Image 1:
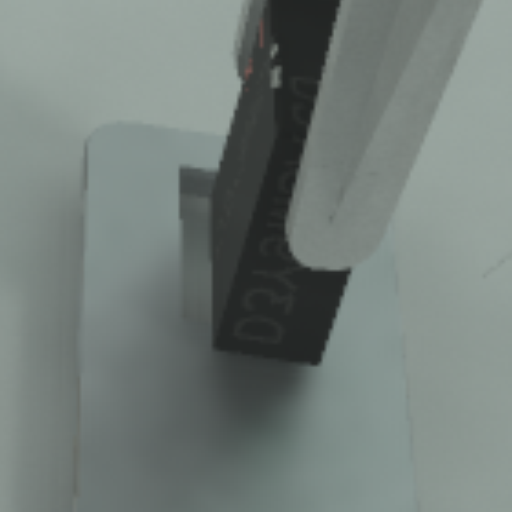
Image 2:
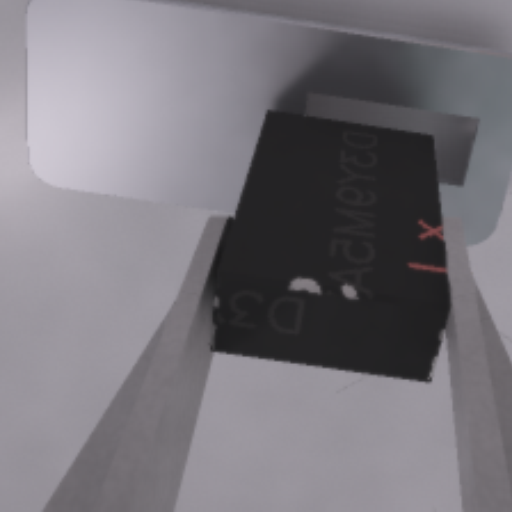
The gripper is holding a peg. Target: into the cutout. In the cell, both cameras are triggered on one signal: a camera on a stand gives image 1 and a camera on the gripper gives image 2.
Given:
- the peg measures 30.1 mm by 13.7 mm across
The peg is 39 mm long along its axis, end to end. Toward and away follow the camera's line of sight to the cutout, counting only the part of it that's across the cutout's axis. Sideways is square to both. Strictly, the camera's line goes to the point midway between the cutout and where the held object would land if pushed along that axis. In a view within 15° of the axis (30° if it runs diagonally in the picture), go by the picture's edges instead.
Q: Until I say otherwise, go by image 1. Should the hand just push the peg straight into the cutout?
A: No. Move the peg 5 mm left and 7 mm farther from the camera. Then guide it straight in.
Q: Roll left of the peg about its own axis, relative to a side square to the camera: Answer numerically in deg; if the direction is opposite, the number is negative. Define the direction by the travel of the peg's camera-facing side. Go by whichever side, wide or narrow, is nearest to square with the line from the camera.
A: -12.3
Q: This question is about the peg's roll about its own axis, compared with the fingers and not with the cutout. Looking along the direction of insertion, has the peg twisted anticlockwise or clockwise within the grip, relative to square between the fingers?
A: clockwise
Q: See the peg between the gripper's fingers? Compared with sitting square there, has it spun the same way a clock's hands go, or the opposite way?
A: It has spun the same way as a clock's hands, by 9.7°.
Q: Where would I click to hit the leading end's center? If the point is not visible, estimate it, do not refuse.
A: [262, 282]
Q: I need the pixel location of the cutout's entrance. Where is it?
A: [236, 248]
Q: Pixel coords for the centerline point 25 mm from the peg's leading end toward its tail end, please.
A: [303, 146]
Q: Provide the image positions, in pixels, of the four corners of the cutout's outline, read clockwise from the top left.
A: [179, 165], [288, 181], [296, 336], [180, 318]
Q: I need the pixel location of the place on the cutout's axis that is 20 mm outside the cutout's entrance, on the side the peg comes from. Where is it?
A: [268, 140]
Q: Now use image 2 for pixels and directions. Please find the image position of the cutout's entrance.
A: [387, 140]
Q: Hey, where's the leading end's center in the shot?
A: [345, 152]
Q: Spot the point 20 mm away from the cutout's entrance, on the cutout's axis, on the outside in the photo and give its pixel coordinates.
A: [387, 215]
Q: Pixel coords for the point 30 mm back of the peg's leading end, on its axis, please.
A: [332, 277]
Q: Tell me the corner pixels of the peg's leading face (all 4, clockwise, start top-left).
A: [271, 111], [428, 135], [416, 191], [263, 168]
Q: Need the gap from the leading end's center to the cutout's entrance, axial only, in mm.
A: 1 mm
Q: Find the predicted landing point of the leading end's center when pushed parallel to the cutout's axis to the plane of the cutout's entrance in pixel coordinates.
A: [345, 148]
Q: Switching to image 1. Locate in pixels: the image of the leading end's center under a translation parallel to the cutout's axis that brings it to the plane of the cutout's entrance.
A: [260, 288]
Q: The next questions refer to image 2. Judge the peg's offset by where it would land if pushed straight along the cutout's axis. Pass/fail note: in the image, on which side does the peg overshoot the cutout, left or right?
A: Left
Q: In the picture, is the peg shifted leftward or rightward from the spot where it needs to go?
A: It's shifted leftward.
